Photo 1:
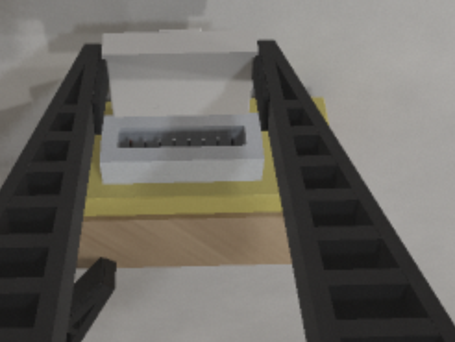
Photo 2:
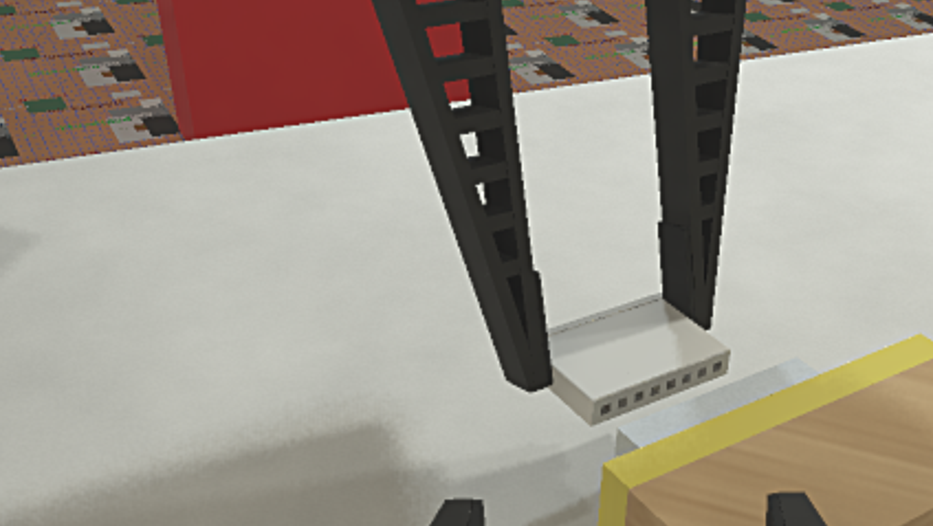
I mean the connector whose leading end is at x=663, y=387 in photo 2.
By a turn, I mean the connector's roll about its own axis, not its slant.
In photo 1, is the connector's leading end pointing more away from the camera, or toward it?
Away
